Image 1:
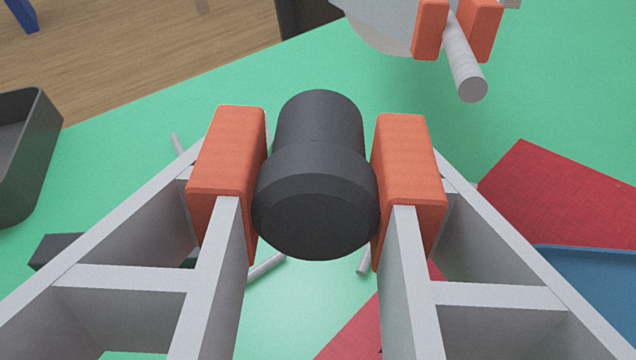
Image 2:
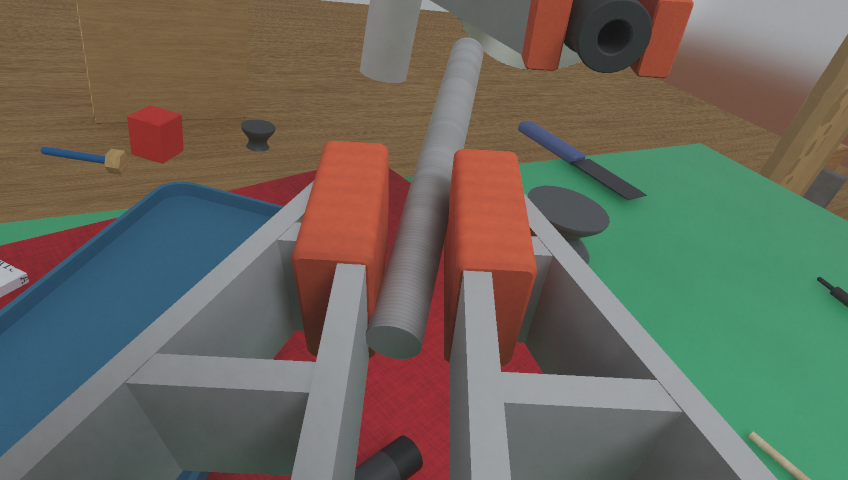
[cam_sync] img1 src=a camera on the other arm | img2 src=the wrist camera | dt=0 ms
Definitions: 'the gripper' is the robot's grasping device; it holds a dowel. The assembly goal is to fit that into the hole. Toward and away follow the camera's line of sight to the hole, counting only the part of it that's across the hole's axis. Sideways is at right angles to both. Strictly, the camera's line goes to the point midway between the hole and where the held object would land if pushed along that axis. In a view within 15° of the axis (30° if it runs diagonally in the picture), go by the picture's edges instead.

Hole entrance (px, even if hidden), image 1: (320, 125)
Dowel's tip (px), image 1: (472, 89)
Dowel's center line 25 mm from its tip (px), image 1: (459, 55)
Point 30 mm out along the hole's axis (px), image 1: (323, 54)
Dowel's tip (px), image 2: (467, 53)
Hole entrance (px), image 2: (614, 37)
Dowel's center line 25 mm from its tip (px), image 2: (449, 122)
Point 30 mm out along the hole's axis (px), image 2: (657, 89)
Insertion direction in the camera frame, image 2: [0.02, -0.62, 0.79]
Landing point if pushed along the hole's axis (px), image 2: (464, 28)
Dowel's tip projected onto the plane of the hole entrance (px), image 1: (494, 134)
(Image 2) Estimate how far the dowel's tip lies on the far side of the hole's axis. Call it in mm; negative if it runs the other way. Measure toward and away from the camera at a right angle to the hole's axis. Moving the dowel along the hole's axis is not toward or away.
-19.9
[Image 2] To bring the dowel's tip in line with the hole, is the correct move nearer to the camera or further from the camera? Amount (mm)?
19.9 mm further
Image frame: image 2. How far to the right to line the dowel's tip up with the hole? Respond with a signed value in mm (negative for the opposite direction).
28.0
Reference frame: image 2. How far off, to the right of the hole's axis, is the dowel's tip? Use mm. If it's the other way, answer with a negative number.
-28.0
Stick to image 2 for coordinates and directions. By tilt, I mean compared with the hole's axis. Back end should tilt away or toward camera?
toward
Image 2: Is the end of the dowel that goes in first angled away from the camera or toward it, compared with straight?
toward
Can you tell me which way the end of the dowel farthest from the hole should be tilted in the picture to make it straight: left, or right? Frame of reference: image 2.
Right
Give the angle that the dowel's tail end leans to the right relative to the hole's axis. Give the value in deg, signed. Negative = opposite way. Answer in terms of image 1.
4.9
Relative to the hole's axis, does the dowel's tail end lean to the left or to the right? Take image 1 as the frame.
Right
